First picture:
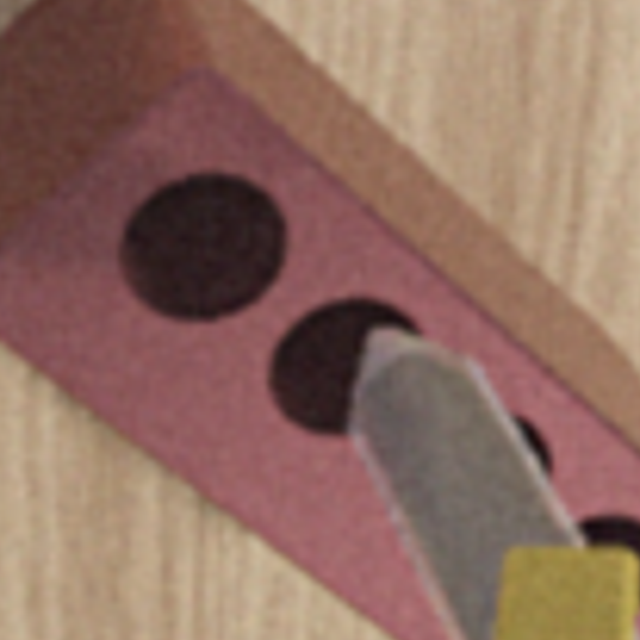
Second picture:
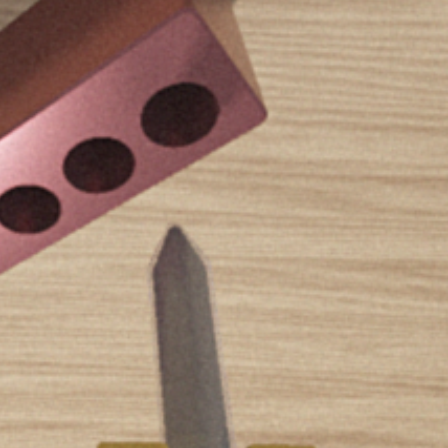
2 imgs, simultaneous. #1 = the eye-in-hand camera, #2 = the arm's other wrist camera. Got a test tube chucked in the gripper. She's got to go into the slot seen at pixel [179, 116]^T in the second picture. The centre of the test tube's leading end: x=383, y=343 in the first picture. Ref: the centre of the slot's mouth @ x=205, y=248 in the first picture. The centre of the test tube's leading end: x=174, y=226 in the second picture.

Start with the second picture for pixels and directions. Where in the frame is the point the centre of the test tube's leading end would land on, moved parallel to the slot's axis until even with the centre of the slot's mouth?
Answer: x=163, y=165

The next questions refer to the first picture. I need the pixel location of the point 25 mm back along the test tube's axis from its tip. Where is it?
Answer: x=479, y=518

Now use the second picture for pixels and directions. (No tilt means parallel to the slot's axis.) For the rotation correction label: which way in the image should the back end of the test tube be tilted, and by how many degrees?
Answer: Right, 3°

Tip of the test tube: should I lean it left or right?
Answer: Left.

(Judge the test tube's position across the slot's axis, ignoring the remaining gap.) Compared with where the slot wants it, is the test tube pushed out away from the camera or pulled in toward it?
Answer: Pushed out

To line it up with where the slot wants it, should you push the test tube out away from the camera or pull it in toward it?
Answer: Pull in

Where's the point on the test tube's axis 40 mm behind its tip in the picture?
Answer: x=194, y=412

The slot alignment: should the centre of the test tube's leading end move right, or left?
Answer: Right

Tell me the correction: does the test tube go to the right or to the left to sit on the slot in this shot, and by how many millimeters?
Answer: To the right, 4.9 millimeters

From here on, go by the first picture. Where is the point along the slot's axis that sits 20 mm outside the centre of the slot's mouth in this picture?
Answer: x=243, y=362

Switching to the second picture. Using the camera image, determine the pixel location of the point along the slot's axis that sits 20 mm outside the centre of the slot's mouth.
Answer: x=193, y=184

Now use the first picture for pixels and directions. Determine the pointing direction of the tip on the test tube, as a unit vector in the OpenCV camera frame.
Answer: [-0.36, -0.42, 0.84]

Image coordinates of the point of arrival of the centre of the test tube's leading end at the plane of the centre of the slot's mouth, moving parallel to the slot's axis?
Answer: x=338, y=242

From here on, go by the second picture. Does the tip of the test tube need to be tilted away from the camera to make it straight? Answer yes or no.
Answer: yes

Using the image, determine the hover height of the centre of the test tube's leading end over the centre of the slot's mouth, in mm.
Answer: 18.2 mm
